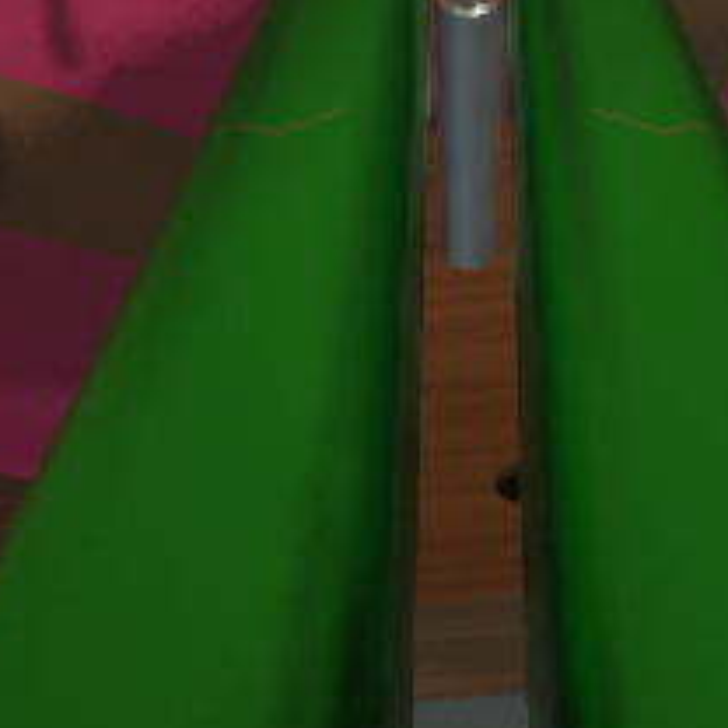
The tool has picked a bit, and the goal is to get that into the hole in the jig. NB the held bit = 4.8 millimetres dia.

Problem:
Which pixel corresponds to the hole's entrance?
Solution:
[517, 482]
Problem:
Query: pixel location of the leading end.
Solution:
[469, 251]
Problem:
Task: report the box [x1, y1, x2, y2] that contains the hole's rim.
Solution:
[493, 462, 541, 502]
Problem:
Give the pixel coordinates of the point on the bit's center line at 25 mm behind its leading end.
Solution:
[468, 40]
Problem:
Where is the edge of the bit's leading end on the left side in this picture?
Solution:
[446, 251]
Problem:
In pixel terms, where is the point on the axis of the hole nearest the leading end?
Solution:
[524, 257]
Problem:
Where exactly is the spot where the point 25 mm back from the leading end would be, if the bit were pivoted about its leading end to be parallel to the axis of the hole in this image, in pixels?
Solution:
[465, 53]
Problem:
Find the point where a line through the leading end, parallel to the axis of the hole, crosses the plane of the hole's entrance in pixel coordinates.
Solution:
[472, 477]
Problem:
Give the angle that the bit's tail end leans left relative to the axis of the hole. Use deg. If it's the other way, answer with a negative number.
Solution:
-0.4
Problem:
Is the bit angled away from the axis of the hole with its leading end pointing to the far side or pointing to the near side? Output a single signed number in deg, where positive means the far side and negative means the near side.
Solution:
-3.1
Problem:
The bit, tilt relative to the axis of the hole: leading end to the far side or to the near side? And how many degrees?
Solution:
near side, 3.1°
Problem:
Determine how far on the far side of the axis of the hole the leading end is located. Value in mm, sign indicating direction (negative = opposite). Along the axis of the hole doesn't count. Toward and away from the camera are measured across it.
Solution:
1
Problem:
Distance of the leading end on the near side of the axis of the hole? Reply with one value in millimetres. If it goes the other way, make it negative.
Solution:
-1
